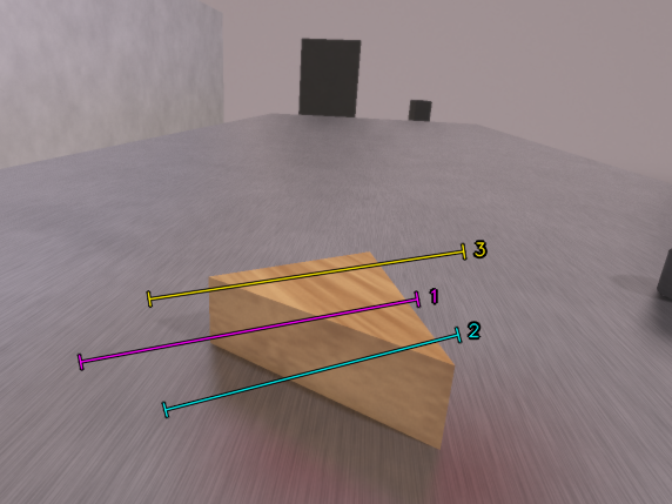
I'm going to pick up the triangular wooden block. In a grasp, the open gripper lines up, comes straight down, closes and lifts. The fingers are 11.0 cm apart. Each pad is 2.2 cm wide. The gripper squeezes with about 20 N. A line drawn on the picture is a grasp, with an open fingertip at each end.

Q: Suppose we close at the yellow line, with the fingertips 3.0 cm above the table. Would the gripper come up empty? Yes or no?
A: Yes
